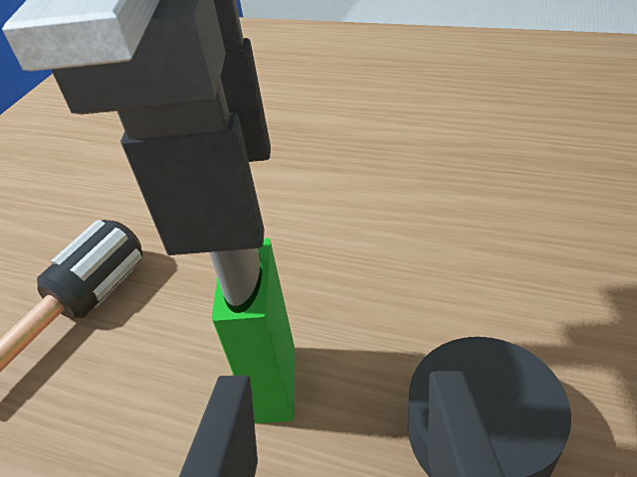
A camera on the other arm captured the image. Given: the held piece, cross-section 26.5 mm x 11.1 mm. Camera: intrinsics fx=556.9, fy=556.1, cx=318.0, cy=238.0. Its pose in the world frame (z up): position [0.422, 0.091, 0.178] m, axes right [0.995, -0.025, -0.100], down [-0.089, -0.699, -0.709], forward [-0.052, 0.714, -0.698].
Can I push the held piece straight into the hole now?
Yes. It's lined up and straight, so slide it straight in.
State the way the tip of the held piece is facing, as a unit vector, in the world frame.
[0.00, -0.01, -1.00]
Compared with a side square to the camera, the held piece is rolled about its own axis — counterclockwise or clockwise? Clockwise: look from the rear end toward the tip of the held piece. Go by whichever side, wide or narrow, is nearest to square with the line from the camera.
Clockwise
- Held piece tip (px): (240, 269)
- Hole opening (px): (242, 276)
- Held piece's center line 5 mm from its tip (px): (237, 257)
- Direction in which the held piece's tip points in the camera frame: [0.10, 0.71, 0.69]
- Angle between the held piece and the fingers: 0.0°
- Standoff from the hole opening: 3.1 mm
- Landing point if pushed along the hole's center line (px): (242, 276)
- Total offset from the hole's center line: 0.0 mm
